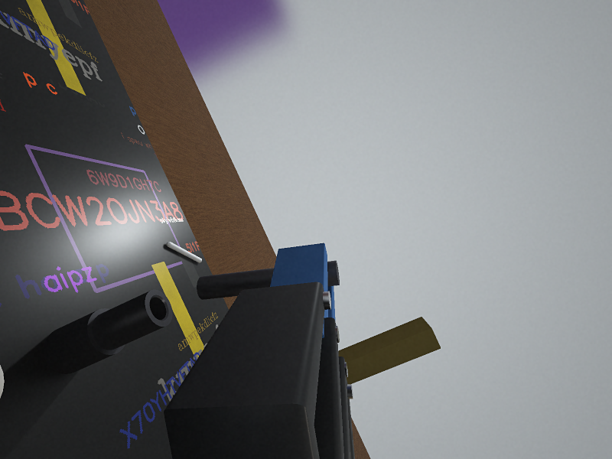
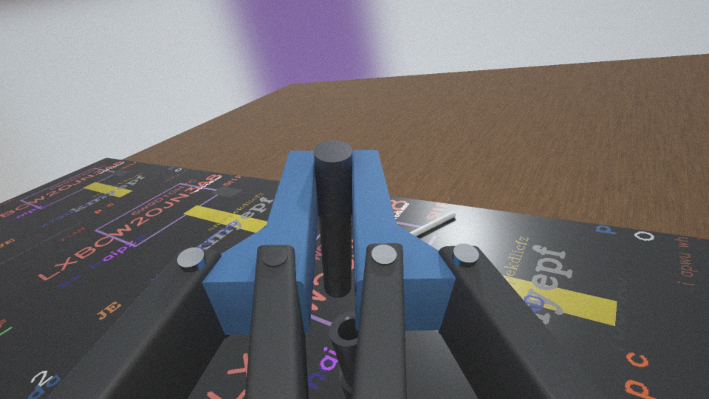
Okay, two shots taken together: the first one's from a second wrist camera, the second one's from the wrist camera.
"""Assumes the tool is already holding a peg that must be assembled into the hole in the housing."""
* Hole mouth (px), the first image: [159, 307]
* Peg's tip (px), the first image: [202, 287]
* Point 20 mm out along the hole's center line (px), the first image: [200, 289]
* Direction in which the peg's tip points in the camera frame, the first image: [-0.98, 0.13, 0.16]
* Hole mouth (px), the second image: [350, 327]
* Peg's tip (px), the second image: [337, 286]
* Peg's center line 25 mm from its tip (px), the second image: [336, 237]
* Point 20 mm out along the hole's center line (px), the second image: [338, 288]
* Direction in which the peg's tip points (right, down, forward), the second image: [-0.01, 0.75, 0.66]
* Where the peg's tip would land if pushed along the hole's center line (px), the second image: [350, 327]
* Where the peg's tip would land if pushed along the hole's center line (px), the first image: [159, 307]

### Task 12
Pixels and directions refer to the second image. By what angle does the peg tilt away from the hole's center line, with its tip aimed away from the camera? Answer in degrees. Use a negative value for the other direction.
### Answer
+14.9

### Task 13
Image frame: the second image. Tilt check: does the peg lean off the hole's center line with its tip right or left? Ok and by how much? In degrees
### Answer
8.5° left

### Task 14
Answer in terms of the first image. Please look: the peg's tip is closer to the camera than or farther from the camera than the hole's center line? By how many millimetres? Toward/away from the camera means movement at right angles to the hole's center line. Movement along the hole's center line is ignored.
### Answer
0 mm
